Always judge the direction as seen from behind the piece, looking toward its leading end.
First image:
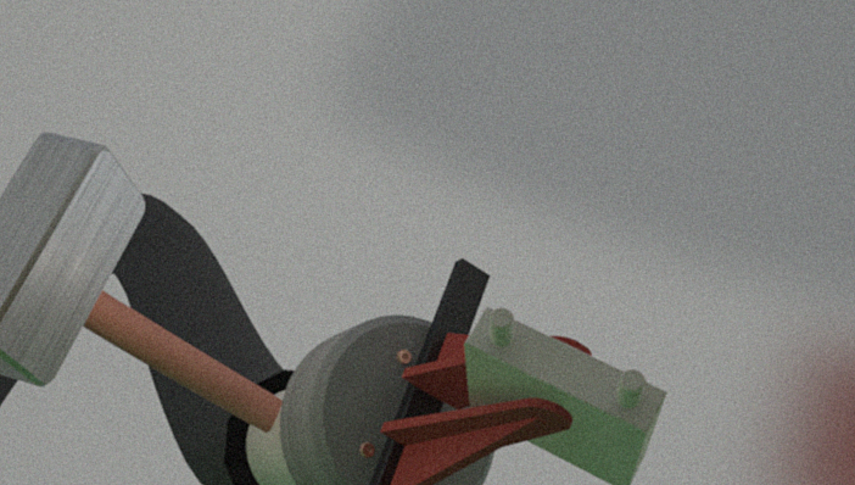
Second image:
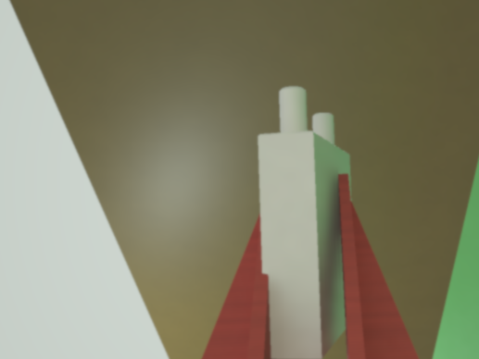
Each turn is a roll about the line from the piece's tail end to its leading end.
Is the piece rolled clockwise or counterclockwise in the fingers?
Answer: Counterclockwise
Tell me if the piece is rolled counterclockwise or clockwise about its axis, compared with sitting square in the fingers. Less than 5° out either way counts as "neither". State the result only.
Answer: Counterclockwise
